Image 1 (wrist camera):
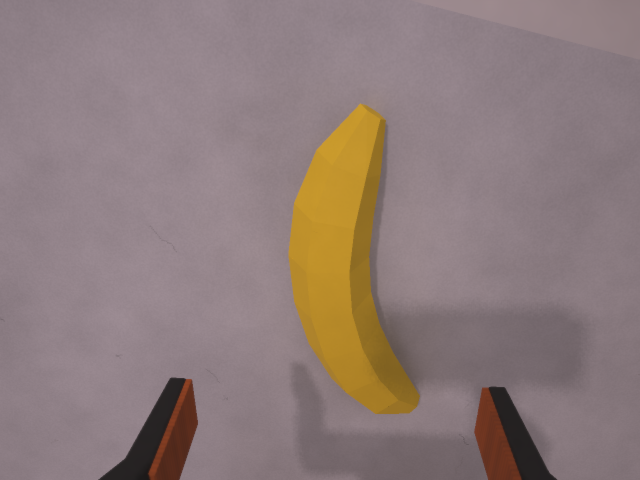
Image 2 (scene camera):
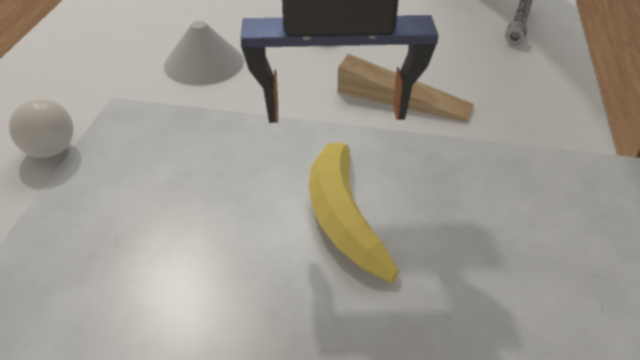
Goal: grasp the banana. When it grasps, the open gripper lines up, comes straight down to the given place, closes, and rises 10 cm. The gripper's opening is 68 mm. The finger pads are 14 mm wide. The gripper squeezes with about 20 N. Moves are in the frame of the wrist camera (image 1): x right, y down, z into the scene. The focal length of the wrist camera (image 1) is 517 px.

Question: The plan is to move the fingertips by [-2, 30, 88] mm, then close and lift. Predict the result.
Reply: A finger hits the banana on the way in.
